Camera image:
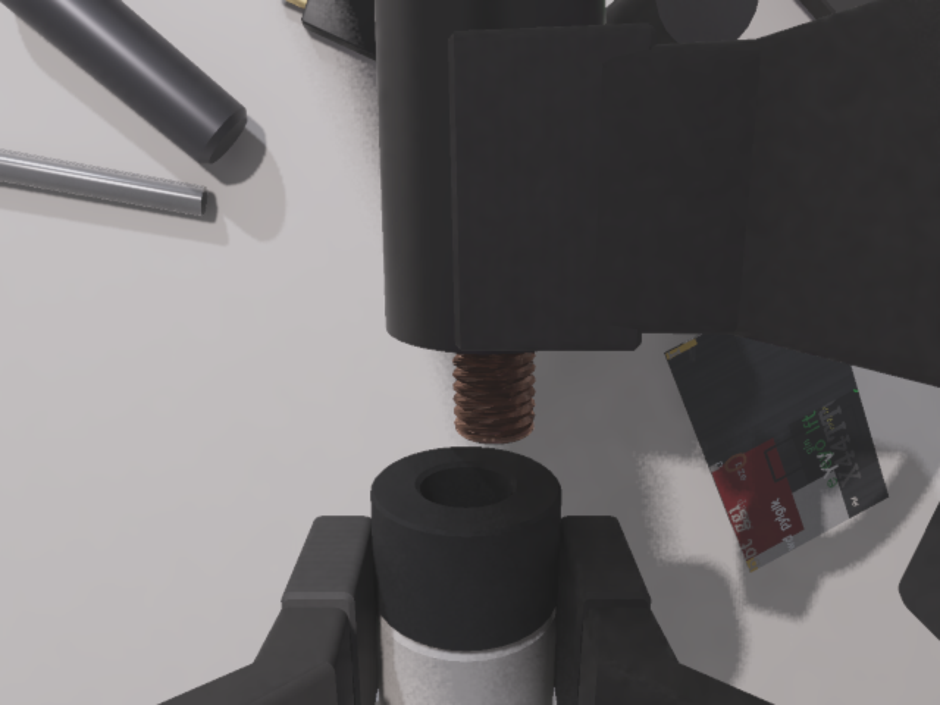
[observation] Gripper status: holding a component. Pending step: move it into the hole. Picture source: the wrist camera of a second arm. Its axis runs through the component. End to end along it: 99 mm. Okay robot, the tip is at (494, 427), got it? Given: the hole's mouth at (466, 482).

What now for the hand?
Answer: Swing the component's back end 3° away from the camera, pivoting on its tip. Move the component 3.4 mm left and 1.8 mm towards the camera. Then guide it straight in.
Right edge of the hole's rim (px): (512, 483)
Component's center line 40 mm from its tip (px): (490, 71)
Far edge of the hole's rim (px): (467, 463)
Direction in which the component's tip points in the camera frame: [0.03, 0.95, 0.31]
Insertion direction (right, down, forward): [0.00, 0.97, 0.25]
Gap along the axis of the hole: 6.4 mm
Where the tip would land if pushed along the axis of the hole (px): (493, 476)
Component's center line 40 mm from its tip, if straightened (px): (498, 74)
